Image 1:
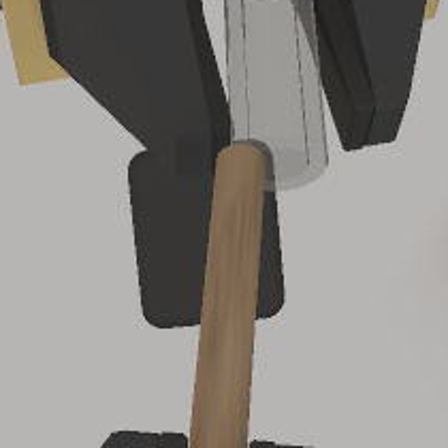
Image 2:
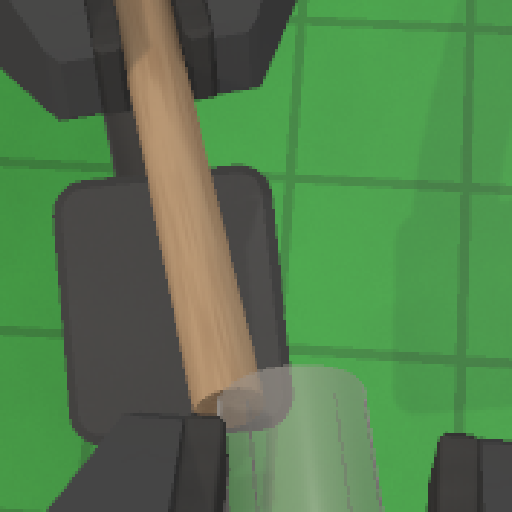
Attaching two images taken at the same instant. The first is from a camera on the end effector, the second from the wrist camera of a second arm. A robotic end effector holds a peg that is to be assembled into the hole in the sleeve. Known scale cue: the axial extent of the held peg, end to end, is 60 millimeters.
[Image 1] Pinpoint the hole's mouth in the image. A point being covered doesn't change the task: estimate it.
(279, 164)
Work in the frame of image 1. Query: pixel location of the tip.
(241, 160)
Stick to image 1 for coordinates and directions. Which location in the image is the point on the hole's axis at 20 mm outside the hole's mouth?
(292, 342)
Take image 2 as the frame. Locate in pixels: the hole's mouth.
(291, 400)
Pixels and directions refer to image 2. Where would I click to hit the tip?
(229, 408)
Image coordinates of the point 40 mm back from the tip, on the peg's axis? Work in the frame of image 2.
(144, 15)
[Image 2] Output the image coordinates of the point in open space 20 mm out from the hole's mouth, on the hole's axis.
(263, 155)
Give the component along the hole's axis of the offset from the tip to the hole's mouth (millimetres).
0.7 mm
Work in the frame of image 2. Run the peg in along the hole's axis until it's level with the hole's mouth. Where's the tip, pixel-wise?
(230, 418)
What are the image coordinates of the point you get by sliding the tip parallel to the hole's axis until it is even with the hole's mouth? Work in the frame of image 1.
(240, 154)
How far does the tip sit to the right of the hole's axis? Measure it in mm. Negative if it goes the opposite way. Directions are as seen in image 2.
-4.1
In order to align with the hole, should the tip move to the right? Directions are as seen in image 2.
Yes
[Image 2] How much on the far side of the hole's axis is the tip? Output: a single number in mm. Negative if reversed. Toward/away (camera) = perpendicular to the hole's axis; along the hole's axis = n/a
1.9
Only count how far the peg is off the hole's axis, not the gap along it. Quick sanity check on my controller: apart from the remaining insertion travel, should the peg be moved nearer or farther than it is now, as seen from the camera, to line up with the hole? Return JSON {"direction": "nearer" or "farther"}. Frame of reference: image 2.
{"direction": "nearer"}
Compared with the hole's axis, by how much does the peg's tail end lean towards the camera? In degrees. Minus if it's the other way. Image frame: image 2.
-5.8
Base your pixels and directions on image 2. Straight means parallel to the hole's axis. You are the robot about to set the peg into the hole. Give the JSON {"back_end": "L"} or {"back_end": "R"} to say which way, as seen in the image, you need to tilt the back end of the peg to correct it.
{"back_end": "R"}
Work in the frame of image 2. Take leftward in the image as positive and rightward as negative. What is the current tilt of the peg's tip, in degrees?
-6.5°
